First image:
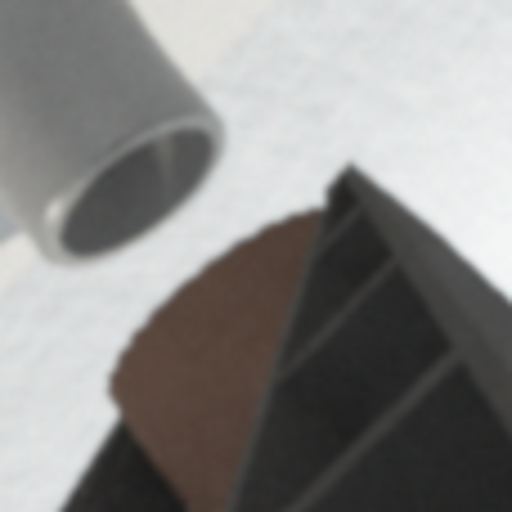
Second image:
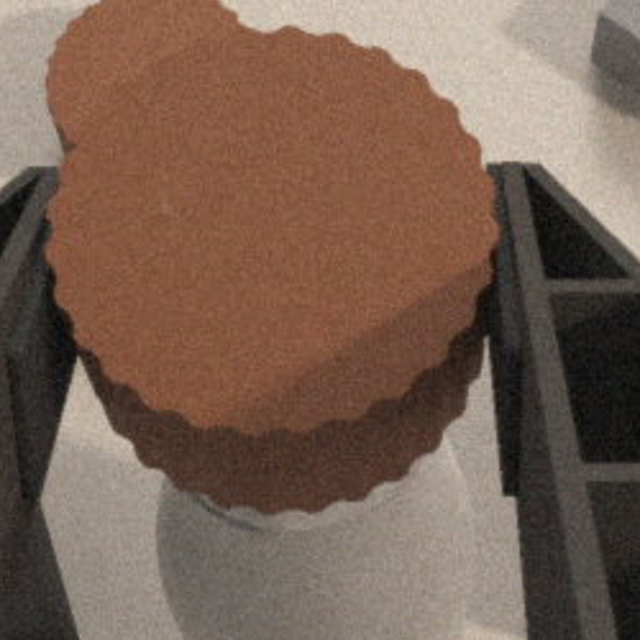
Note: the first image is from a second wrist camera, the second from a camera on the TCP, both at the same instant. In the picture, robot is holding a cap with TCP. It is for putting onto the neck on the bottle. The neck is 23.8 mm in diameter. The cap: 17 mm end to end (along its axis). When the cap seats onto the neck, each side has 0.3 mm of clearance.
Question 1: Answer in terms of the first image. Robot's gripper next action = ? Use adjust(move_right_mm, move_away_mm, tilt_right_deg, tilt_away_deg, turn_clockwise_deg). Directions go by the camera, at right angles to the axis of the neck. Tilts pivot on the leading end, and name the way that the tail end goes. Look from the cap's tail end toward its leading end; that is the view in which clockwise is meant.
adjust(0.0, -0.3, 0, 0, 0)

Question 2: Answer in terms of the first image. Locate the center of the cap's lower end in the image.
[230, 307]

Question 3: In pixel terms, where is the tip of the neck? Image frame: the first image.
[138, 194]

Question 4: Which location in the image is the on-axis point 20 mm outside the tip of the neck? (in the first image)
[253, 337]

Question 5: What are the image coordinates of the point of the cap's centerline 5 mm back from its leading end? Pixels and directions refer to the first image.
[260, 344]

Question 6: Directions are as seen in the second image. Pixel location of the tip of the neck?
[295, 395]

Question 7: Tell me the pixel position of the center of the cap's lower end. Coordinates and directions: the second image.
[286, 319]

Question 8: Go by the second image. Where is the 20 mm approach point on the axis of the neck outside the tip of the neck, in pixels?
[282, 301]

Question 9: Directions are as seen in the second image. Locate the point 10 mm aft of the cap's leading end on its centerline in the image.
[278, 264]

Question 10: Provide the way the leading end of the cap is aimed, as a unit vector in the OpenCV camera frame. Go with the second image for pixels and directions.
[0.00, 0.47, 0.88]

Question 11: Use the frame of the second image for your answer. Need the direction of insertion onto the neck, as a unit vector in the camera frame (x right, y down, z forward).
[0.00, 0.47, 0.88]

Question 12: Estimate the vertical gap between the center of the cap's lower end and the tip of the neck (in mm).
16.0

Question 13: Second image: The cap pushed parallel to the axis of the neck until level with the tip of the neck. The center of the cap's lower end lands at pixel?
[296, 393]

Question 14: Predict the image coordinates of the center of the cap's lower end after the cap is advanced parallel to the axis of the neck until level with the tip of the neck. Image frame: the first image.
[139, 194]

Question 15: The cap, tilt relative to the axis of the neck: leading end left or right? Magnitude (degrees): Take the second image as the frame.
0 degrees

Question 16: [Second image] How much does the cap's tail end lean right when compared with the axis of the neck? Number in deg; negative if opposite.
0
